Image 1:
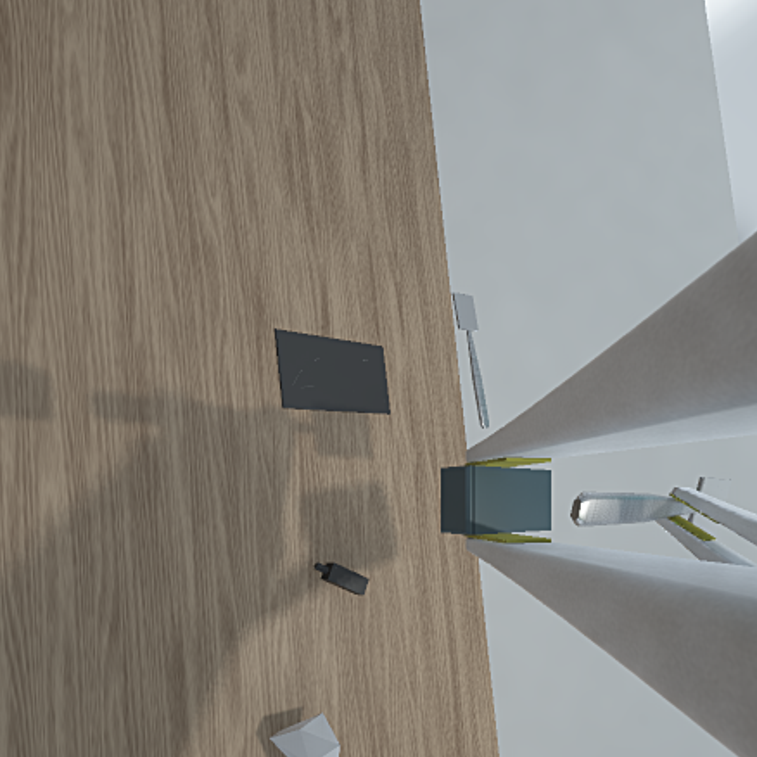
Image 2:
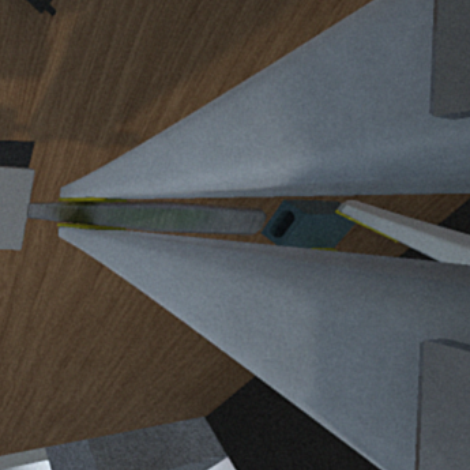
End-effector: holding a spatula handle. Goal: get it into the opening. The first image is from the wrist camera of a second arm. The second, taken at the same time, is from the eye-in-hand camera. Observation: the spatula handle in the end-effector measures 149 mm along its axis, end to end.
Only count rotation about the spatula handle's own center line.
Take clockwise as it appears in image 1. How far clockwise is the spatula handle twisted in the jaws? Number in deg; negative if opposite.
-20
